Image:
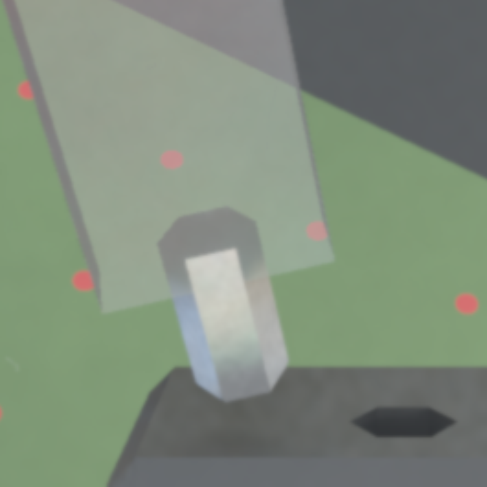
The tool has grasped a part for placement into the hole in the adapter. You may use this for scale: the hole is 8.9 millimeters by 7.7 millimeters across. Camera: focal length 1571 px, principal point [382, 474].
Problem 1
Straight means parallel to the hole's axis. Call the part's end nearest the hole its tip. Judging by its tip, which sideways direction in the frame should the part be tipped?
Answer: Left
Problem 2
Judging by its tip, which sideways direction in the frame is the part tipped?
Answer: Right
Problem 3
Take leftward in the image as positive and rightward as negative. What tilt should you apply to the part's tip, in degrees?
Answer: 9.4°
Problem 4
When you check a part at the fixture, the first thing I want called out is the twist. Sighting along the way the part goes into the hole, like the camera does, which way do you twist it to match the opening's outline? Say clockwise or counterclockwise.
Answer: clockwise
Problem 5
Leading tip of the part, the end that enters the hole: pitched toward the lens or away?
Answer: Away
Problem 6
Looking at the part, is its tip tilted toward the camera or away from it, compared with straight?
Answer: away
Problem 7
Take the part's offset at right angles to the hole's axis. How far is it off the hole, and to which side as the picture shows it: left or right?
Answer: 12.9 mm to the left
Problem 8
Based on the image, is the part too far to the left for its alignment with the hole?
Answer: Yes
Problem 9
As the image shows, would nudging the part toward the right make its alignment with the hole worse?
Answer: No
